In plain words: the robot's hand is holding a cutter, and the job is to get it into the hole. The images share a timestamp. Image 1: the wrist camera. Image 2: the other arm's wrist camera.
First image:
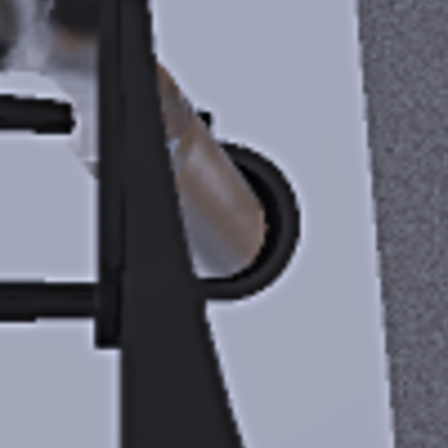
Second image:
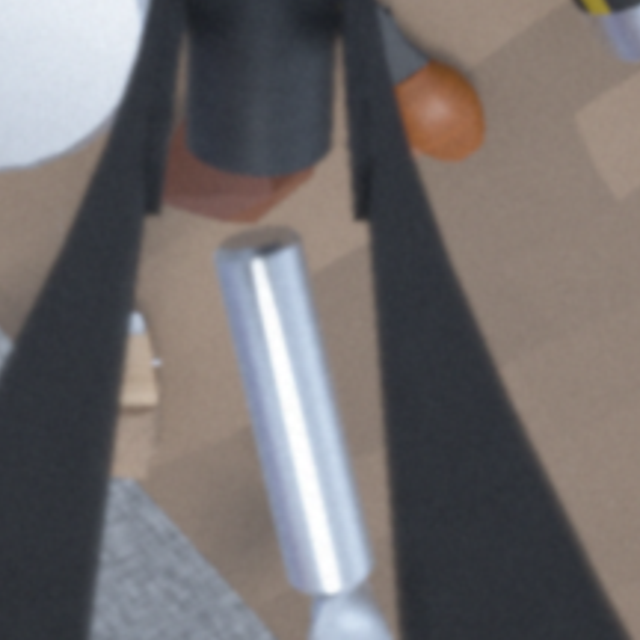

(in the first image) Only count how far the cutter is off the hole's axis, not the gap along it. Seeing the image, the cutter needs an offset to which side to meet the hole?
The right
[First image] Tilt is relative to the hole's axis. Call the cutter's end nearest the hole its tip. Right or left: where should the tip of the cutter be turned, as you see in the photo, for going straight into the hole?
left
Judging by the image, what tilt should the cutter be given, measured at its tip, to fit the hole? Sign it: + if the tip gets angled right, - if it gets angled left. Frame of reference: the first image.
-14°
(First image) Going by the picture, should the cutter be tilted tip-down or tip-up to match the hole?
tip-up
